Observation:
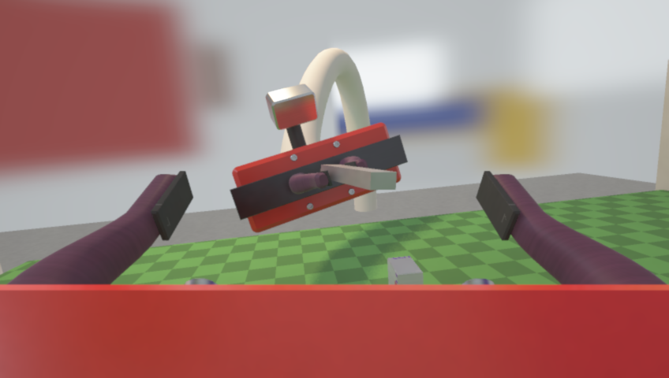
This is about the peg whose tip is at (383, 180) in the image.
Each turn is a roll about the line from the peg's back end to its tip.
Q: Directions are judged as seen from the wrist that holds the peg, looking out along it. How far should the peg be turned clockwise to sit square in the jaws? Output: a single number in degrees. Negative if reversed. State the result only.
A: 19
